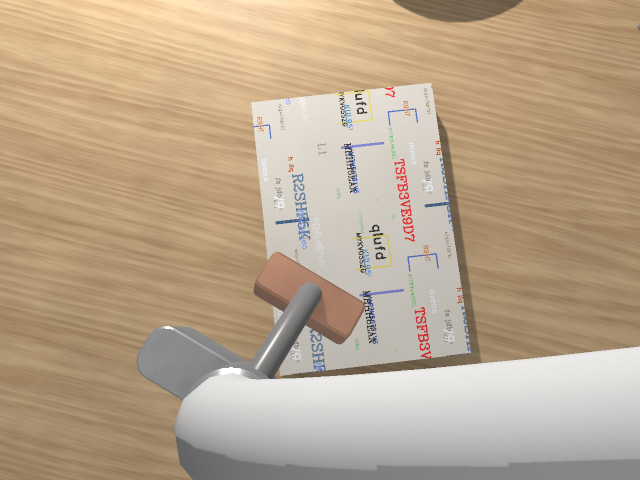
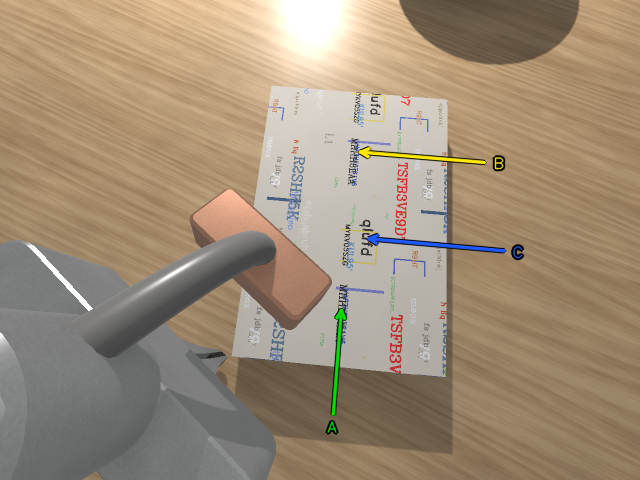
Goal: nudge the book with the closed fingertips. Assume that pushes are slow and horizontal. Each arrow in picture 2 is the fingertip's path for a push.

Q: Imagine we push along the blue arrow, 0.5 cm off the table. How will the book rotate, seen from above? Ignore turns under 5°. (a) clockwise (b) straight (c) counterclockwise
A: a
